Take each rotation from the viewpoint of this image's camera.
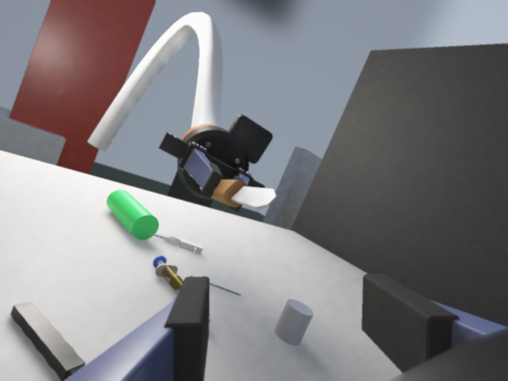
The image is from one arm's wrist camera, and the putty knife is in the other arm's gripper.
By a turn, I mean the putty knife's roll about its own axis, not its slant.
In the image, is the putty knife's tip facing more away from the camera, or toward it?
toward
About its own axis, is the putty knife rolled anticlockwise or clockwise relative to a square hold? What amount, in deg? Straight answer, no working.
19° clockwise
